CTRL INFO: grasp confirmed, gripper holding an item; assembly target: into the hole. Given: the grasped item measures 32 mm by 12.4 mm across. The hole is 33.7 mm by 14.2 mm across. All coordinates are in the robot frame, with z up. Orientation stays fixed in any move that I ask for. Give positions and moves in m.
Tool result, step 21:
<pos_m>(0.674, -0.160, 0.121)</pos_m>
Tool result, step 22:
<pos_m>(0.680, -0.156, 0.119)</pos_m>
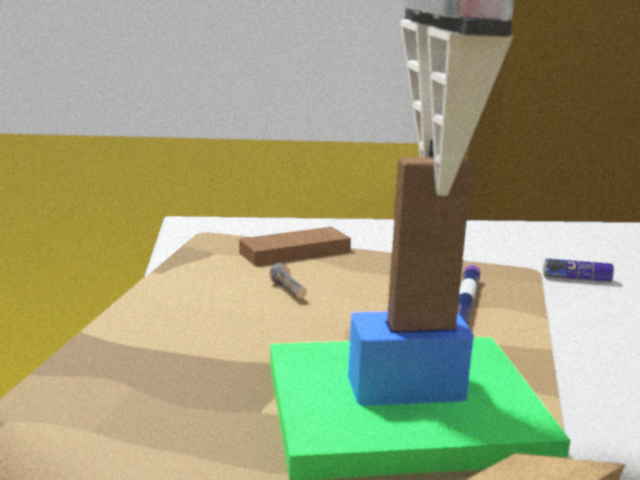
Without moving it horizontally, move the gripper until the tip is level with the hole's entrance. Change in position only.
(0.000, 0.000, 0.000)

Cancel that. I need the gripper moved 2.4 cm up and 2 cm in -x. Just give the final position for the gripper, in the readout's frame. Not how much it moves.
(0.660, -0.156, 0.143)
